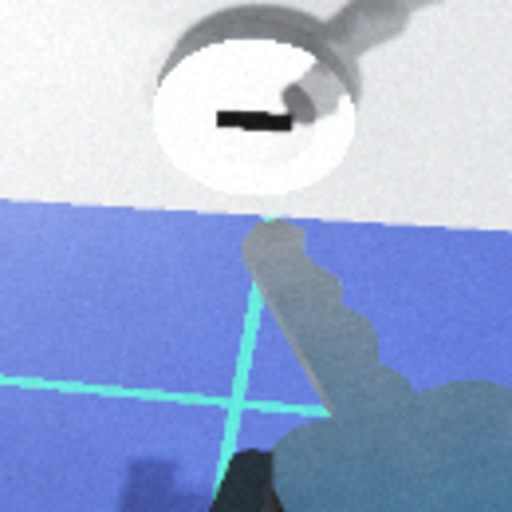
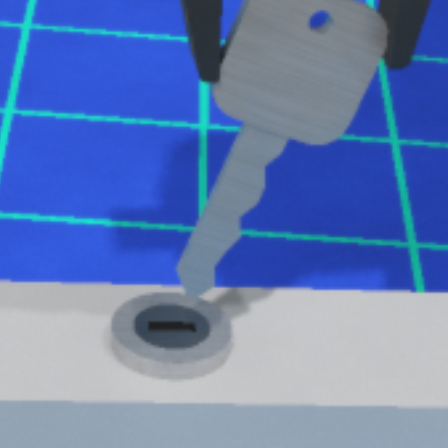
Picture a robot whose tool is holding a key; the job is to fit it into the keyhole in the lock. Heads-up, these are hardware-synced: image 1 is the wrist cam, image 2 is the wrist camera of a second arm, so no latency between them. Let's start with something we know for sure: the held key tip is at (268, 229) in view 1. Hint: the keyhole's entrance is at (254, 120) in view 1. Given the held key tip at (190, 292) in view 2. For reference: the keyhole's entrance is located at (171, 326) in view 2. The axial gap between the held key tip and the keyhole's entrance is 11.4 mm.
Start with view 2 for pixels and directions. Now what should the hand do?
Tilt the key's back end 18° left and 12° towards the camera, pivoting on its tip. Twist it 6° clockwise, as seen from its back end. Shift the key 2.8 mm left and 5.2 mm away from the camera. Then guide it straight in.
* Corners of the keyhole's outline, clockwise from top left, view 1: (216, 107), (294, 113), (292, 133), (215, 127)
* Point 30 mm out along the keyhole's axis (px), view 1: (243, 316)
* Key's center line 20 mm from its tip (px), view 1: (332, 336)
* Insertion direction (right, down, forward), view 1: [-0.07, -0.66, 0.75]
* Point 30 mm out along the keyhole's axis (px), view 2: (184, 184)
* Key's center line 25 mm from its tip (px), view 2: (249, 167)
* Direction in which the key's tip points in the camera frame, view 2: [-0.41, 0.85, 0.34]
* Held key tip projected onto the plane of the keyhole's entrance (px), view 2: (185, 345)
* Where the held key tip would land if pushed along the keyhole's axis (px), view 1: (271, 160)
